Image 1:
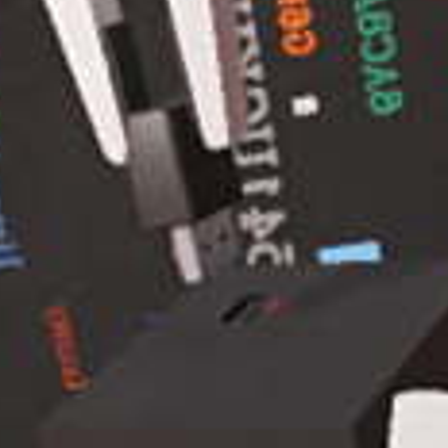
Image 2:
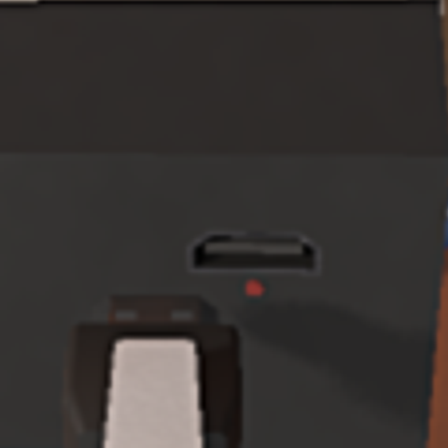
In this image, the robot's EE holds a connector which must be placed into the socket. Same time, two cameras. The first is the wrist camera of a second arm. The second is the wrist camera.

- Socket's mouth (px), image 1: (244, 308)
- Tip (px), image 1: (209, 270)
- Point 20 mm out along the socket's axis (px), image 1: (222, 190)
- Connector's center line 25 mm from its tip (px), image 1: (170, 113)
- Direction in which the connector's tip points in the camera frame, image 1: [0.22, 0.94, 0.26]
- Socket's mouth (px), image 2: (253, 252)
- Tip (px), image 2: (154, 311)
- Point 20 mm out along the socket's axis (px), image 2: (245, 369)
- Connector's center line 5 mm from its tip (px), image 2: (154, 336)
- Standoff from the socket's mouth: 10.4 mm
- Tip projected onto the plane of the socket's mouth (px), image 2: (162, 253)
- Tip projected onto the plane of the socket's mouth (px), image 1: (220, 332)

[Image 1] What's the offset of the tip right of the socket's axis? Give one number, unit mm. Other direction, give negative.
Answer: -4.3

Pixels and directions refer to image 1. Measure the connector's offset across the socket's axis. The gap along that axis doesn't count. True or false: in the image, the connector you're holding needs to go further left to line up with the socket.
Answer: False

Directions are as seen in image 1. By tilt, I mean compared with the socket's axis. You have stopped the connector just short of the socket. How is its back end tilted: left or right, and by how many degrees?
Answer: Left, 3.4°

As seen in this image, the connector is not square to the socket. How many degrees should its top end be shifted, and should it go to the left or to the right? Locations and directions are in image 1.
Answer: 3.4 degrees, to the right

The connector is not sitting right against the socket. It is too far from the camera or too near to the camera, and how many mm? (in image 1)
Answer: Too near to the camera, by 9.7 mm.

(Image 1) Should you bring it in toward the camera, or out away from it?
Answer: Out away from it

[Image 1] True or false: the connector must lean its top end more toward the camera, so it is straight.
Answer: True

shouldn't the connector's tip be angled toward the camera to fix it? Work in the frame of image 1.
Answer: no

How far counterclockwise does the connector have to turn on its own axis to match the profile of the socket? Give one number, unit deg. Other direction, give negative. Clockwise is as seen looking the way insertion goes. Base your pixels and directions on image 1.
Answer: 2.6

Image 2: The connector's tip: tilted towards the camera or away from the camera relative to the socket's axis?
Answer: Away

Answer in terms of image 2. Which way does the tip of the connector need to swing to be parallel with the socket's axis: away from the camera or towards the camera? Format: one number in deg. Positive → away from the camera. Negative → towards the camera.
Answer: -6.7

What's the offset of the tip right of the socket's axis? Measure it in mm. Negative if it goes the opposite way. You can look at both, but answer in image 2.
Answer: -10.5
